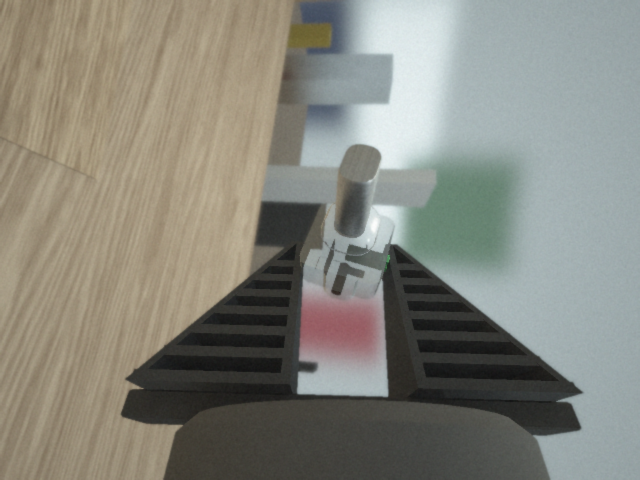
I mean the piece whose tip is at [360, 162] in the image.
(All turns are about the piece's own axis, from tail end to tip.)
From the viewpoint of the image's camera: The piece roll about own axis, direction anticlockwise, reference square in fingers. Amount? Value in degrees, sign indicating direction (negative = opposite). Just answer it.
-17
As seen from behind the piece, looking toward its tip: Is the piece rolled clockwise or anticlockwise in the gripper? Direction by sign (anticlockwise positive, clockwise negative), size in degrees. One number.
+17
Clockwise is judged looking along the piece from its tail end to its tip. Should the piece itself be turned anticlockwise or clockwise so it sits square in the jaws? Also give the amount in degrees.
Clockwise, 17°
